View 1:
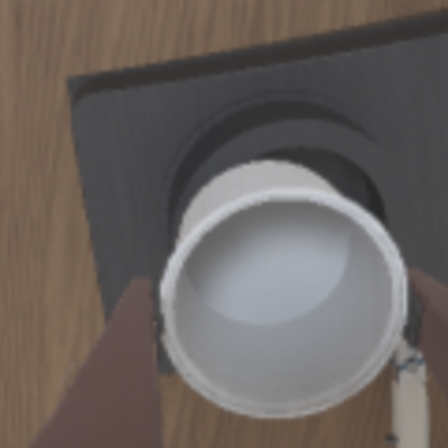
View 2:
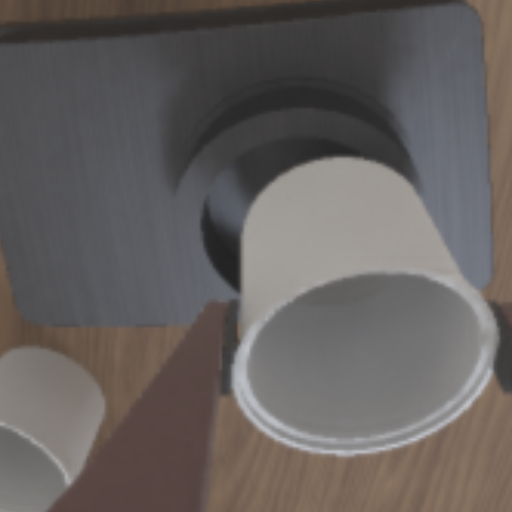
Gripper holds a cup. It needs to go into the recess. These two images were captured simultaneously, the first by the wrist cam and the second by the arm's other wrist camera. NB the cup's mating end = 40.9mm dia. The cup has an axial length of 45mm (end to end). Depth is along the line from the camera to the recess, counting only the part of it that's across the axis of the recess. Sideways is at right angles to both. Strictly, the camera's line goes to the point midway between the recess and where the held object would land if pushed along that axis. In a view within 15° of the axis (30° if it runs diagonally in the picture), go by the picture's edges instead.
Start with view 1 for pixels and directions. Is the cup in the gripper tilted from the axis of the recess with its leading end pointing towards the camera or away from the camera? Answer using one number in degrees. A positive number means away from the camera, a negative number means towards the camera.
8

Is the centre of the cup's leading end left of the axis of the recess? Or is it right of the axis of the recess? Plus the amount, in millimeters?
Left, 6.9 mm

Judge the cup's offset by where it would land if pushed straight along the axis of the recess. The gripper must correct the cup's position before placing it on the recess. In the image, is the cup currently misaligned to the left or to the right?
To the left
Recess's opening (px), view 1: (294, 236)
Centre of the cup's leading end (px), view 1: (266, 246)
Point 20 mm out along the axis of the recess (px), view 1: (310, 269)
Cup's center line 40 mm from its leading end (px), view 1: (282, 300)
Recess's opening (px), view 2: (301, 228)
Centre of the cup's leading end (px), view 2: (335, 236)
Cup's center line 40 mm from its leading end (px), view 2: (364, 353)
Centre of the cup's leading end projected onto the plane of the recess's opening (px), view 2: (333, 228)
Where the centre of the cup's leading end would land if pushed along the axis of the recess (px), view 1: (263, 239)
